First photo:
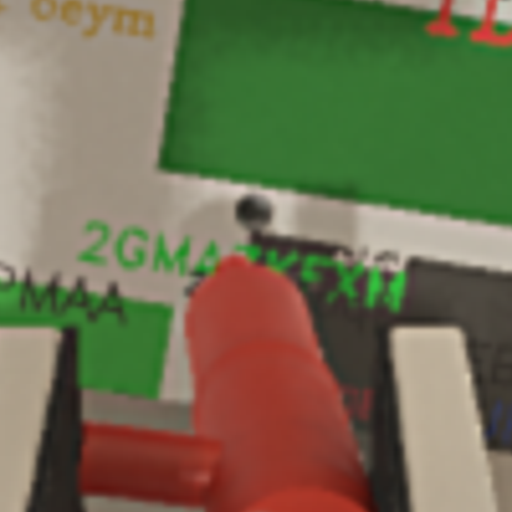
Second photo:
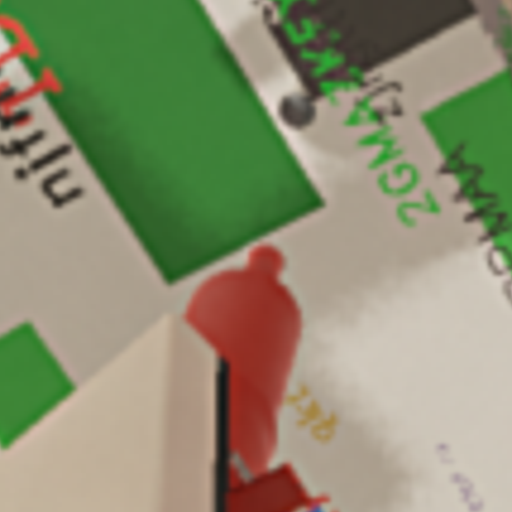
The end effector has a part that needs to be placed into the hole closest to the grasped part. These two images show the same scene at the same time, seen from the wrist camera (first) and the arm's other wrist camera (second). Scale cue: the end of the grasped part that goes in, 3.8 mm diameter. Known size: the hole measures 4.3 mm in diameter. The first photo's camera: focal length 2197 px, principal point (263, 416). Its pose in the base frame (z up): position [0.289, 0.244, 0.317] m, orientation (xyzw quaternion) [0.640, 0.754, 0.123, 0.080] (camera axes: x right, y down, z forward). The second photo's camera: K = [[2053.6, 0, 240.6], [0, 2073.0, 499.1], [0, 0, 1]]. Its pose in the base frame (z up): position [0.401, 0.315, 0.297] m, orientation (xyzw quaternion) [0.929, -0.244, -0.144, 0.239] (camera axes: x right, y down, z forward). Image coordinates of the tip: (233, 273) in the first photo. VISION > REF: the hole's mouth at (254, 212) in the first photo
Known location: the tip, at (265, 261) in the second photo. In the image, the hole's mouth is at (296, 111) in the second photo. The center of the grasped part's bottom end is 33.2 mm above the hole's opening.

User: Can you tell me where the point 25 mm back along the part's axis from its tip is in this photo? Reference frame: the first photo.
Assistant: (253, 356)

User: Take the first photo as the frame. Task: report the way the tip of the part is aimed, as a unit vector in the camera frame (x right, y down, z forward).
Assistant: [-0.08, -0.34, 0.94]

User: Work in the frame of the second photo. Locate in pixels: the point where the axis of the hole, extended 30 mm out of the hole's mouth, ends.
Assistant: (257, 220)

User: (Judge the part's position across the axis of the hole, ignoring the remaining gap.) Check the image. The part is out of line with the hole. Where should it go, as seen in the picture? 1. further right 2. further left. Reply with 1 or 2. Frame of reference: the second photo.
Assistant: 2

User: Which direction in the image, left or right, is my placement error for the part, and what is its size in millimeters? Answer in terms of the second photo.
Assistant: Right, 2 mm

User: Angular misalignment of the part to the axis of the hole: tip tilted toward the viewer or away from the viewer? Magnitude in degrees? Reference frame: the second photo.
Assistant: Away, 4 deg

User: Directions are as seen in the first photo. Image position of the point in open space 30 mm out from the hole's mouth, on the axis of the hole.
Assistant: (264, 274)

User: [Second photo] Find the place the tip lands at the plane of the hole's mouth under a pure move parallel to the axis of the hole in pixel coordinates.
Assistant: (307, 136)

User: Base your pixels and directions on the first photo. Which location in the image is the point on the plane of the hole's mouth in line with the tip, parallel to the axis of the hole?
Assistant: (226, 204)

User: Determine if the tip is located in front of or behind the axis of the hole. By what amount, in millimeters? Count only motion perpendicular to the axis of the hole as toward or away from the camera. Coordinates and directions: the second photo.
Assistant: Behind, 2 mm

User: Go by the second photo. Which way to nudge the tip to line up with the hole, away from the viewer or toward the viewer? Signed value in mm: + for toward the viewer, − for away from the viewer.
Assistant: +2

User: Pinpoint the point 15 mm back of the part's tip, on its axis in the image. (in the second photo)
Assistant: (245, 320)

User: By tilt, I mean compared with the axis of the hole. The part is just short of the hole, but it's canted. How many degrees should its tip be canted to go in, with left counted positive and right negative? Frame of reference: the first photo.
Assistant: -2°

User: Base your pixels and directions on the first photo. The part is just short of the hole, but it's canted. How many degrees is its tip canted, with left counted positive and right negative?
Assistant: +2°
